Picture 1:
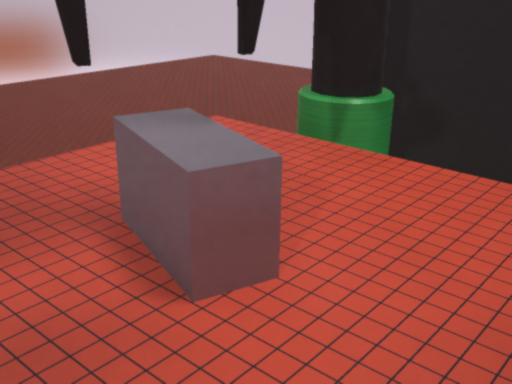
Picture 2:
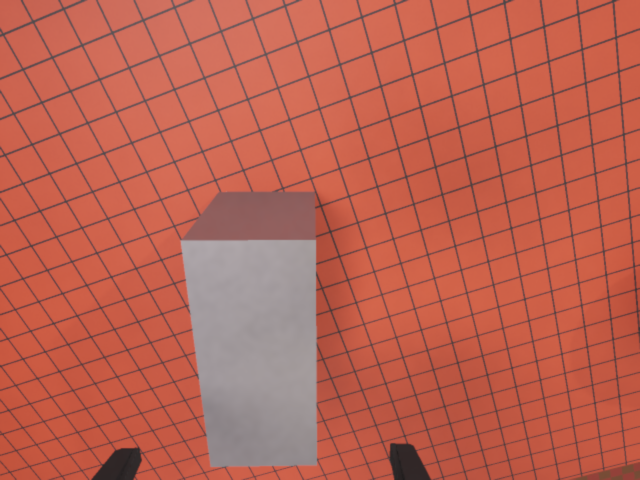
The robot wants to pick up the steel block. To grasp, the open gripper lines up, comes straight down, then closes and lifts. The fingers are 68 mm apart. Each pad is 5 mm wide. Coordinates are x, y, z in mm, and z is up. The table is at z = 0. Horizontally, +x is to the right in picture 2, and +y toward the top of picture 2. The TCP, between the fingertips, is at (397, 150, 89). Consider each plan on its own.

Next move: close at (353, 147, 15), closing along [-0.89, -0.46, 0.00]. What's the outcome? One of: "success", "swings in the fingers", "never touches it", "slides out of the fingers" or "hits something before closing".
hits something before closing

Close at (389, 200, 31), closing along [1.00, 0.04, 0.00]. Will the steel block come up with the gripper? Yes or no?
No
